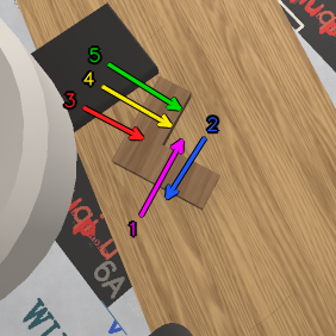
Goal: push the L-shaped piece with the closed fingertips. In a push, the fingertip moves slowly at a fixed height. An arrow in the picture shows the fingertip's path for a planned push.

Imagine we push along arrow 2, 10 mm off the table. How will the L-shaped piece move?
It slides, and turns clockwise by about 45° (seen from above).
